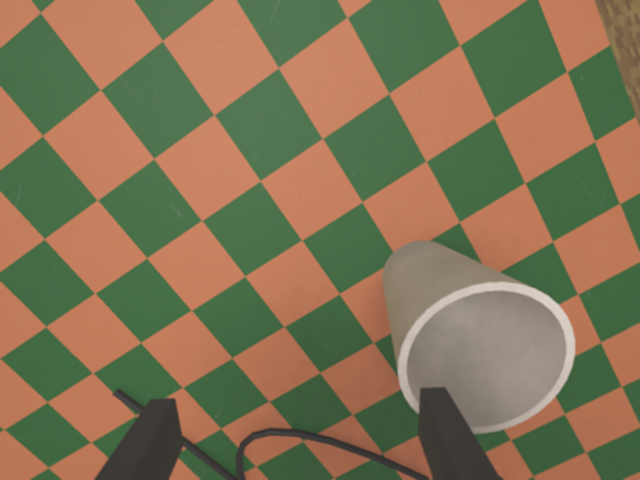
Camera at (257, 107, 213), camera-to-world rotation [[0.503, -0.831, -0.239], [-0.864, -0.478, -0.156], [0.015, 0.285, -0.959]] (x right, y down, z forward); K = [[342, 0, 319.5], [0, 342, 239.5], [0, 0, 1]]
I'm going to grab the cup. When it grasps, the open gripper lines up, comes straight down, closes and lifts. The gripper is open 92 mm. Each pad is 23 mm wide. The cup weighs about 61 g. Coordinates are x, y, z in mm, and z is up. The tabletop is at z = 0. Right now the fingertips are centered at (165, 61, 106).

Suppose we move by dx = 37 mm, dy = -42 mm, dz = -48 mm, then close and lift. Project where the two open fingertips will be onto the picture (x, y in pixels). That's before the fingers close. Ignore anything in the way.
(321, 329) and (500, 322)

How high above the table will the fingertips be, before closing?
58 mm

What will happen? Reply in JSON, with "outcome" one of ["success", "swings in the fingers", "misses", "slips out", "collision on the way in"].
{"outcome": "collision on the way in"}

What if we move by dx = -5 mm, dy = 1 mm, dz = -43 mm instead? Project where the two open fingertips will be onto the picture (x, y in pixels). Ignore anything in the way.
(205, 361) and (386, 354)

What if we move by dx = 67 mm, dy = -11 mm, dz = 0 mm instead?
(289, 299) and (556, 288)

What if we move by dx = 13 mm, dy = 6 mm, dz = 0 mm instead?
(179, 392) and (425, 381)

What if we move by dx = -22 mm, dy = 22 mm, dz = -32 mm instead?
(144, 383) and (335, 375)

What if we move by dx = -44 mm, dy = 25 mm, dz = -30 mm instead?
(119, 416) and (308, 408)

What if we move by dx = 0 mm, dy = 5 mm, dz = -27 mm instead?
(191, 371) and (392, 363)

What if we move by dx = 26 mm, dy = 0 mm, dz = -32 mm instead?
(229, 326) and (430, 318)
